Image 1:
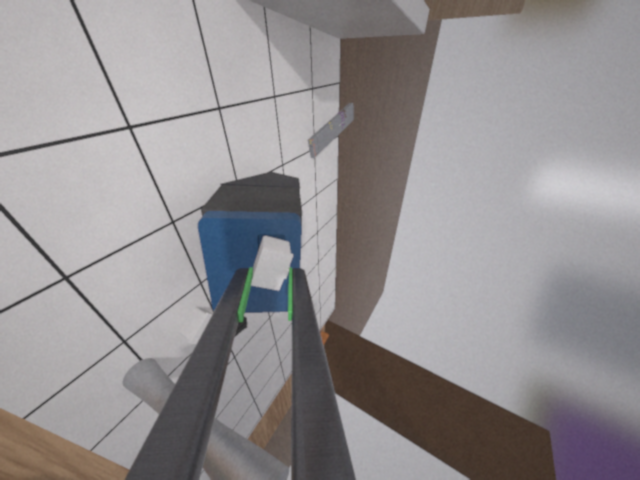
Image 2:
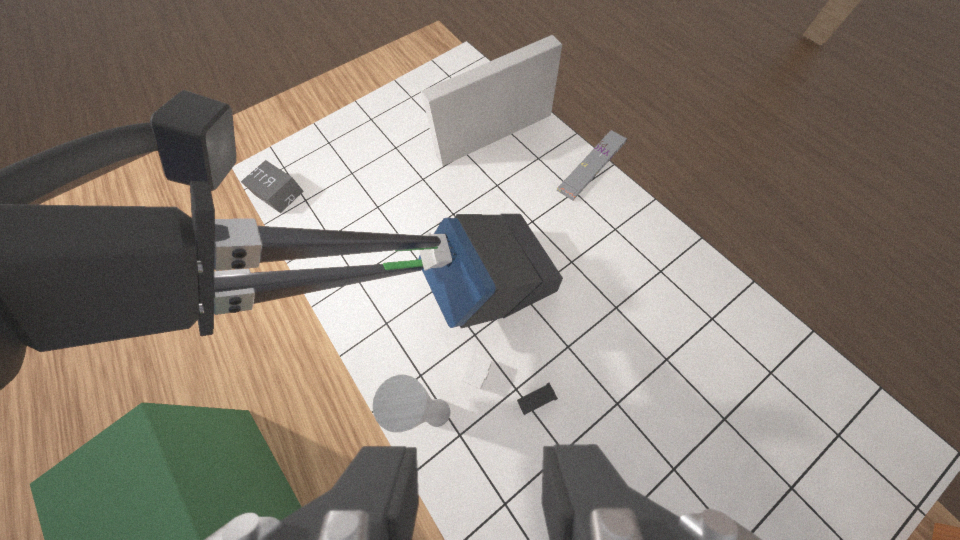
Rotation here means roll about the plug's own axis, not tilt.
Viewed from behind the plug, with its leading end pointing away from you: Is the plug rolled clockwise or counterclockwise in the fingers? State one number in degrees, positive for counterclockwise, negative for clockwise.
-18.0
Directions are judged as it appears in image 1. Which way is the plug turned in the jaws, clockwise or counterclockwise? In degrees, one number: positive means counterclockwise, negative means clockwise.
-18.0
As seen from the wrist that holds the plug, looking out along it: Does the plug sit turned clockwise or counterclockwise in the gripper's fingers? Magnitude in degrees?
clockwise, 18.0°
